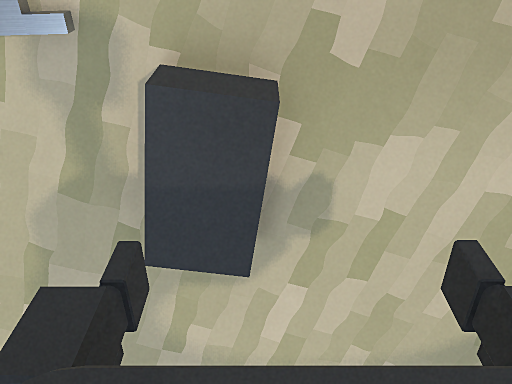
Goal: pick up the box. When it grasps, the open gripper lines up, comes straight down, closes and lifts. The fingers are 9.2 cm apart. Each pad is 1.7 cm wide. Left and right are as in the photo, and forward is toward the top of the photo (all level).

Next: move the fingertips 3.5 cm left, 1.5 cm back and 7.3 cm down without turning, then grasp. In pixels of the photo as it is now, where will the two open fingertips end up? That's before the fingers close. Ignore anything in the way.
[111, 187] and [306, 186]

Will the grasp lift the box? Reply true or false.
true
